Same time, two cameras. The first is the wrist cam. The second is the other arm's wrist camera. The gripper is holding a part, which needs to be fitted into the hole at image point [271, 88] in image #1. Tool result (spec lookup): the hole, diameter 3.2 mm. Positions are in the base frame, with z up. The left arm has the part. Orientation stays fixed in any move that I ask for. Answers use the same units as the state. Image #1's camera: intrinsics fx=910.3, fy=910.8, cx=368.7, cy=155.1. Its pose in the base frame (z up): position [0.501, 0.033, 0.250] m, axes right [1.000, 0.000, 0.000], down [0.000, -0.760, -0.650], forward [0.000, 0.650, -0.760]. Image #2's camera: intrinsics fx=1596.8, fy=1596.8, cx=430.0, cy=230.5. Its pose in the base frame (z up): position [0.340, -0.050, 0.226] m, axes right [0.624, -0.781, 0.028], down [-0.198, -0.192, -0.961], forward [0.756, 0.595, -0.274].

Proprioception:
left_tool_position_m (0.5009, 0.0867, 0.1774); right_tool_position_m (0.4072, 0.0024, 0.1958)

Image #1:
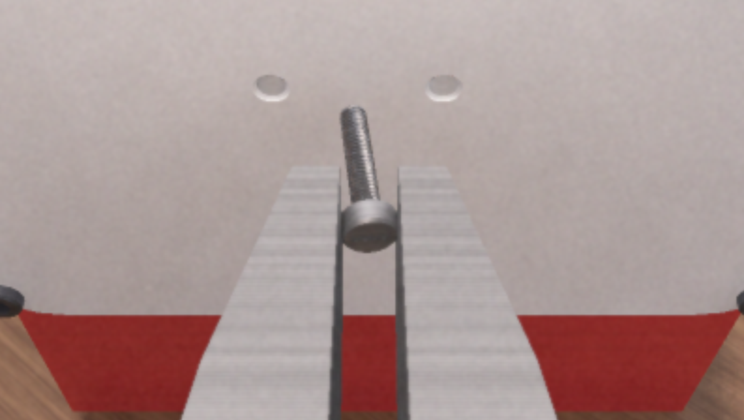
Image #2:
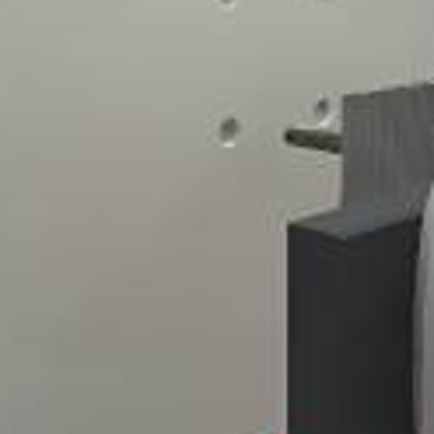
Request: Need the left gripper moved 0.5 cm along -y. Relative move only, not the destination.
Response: (0.0000, -0.0050, 0.0000)
